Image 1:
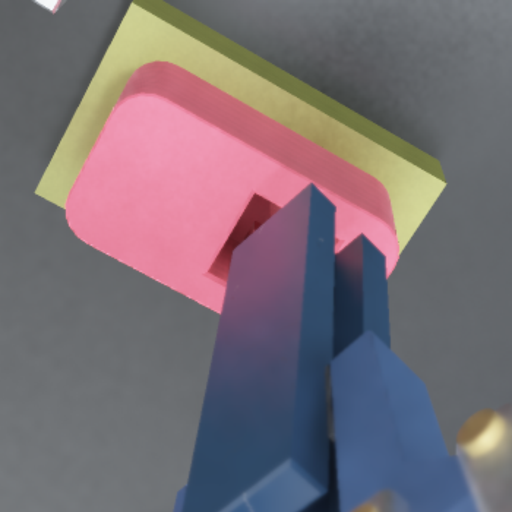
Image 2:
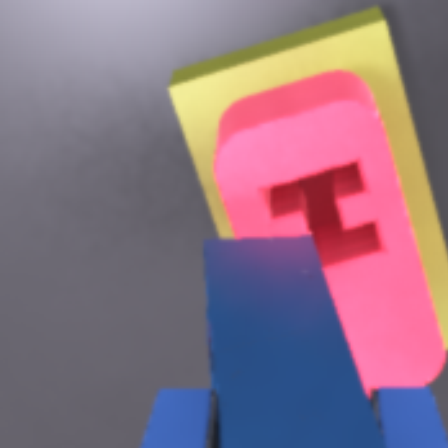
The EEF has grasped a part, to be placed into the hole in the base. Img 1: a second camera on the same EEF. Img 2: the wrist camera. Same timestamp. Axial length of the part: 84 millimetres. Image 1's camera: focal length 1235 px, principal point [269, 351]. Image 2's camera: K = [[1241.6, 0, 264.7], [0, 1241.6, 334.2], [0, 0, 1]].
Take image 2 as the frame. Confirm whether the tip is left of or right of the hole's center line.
left
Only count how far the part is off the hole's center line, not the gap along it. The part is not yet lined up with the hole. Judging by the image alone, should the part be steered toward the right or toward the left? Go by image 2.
Toward the right
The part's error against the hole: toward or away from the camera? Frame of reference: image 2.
Away
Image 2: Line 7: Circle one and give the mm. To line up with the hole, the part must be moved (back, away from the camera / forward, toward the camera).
Forward, toward the camera, 2.4 mm
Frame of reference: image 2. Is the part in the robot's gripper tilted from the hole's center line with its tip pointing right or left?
left
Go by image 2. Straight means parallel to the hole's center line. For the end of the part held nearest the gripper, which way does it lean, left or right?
right
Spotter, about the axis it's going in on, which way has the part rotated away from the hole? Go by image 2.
Clockwise
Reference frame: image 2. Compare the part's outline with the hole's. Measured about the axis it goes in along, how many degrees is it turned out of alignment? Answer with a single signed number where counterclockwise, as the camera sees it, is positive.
-16 degrees
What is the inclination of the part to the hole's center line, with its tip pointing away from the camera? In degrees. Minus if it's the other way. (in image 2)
1
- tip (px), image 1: [309, 251]
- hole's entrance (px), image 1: [272, 257]
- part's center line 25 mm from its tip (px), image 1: [304, 318]
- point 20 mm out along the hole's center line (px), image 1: [270, 297]
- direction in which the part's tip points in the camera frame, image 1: [0.06, -0.50, 0.87]
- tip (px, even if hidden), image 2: [258, 286]
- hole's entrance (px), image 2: [323, 221]
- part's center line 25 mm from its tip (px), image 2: [269, 340]
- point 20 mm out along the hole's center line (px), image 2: [328, 257]
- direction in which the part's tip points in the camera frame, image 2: [-0.08, -0.39, 0.92]
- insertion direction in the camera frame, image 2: [-0.01, -0.41, 0.91]
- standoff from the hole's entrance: 25.3 mm
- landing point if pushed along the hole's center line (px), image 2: [258, 238]
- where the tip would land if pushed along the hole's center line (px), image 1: [308, 204]
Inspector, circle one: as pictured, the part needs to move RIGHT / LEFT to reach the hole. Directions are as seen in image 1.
Left
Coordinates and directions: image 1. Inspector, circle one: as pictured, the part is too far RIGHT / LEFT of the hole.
Right
